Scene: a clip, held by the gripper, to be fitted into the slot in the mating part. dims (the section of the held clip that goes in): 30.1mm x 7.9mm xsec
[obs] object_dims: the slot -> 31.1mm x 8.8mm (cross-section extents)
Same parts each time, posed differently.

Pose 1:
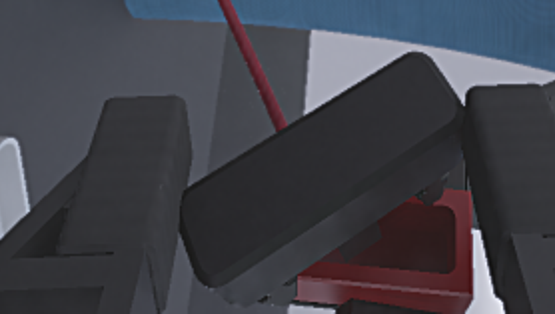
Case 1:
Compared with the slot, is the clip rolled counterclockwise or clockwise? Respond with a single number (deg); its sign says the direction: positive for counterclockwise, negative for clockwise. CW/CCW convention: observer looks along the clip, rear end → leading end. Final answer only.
+35
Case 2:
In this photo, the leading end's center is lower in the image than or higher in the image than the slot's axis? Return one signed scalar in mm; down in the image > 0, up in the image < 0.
0.0
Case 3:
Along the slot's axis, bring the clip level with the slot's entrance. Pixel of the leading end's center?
(351, 230)

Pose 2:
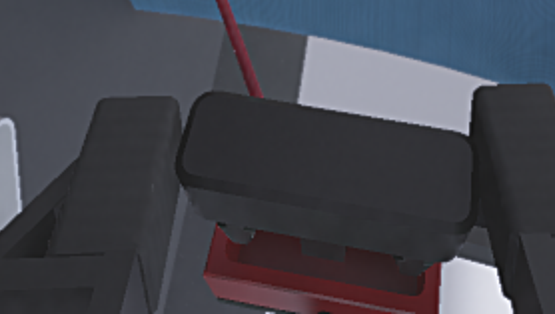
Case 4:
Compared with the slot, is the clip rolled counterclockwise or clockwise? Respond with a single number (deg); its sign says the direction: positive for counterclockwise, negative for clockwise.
0
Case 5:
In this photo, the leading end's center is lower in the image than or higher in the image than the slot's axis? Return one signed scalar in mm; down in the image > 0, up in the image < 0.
+0.2
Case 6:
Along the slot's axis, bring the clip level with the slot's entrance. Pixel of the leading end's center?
(328, 247)

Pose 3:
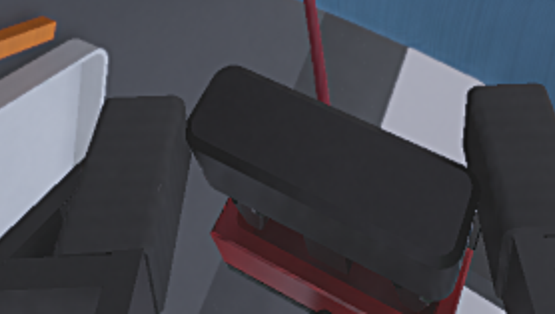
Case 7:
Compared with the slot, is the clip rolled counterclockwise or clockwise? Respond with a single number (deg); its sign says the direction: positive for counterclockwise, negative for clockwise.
-1
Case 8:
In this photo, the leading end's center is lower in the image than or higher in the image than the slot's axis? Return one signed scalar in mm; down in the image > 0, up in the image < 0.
0.0
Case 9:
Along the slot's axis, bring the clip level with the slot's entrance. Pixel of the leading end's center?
(340, 241)

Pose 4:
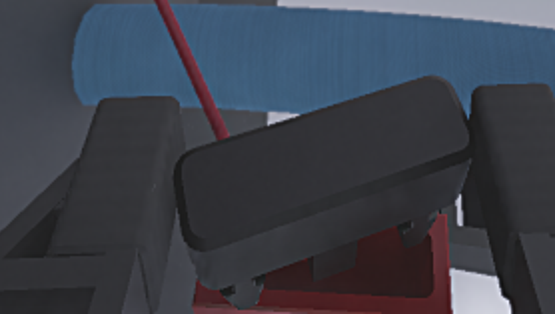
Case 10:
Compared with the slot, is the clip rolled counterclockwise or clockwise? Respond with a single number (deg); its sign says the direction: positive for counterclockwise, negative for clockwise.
+21
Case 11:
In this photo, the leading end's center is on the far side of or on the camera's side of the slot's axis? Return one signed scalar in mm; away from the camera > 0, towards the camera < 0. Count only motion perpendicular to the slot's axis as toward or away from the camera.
+0.4
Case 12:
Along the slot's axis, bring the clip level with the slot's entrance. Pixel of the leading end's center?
(325, 253)

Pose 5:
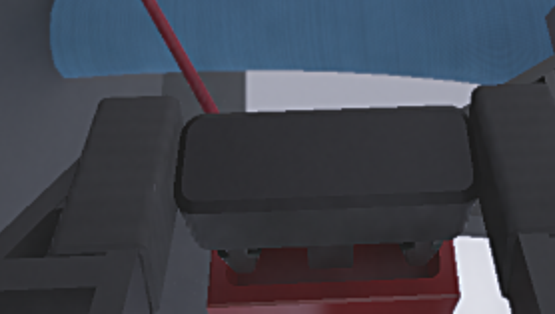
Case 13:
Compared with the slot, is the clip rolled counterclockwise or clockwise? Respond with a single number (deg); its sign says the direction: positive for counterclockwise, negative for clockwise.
0
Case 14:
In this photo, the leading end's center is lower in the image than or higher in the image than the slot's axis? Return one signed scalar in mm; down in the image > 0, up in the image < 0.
0.0
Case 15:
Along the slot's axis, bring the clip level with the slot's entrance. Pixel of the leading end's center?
(330, 246)

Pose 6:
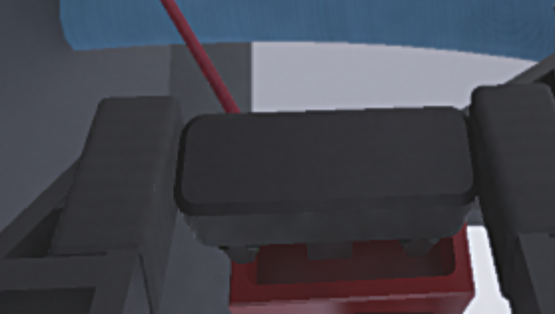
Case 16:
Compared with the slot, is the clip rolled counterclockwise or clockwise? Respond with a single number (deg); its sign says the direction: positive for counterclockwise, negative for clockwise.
0
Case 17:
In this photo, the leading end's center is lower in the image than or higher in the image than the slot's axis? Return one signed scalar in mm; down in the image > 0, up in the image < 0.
-0.7
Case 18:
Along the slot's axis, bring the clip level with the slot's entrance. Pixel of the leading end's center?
(330, 240)

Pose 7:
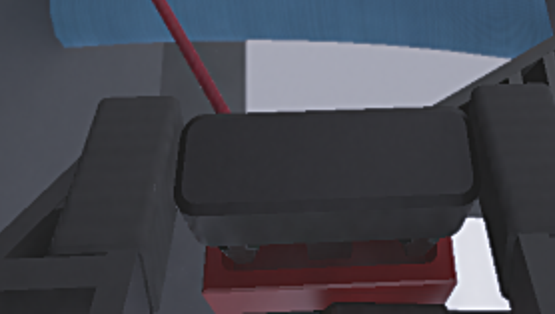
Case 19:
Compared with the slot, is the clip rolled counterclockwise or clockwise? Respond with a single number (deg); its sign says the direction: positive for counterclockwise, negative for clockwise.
0
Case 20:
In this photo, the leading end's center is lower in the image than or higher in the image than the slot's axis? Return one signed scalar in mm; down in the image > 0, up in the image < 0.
0.0
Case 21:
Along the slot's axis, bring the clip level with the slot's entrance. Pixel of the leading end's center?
(329, 232)

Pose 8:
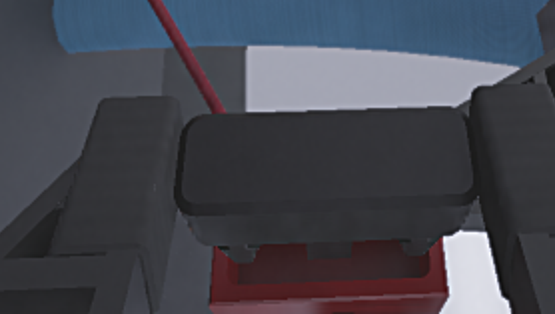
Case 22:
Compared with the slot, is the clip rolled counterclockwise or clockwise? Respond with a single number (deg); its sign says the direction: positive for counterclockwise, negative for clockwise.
0
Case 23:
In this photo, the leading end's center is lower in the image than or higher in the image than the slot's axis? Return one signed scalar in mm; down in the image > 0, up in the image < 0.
-0.2
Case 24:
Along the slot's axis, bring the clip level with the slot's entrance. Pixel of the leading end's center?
(329, 246)
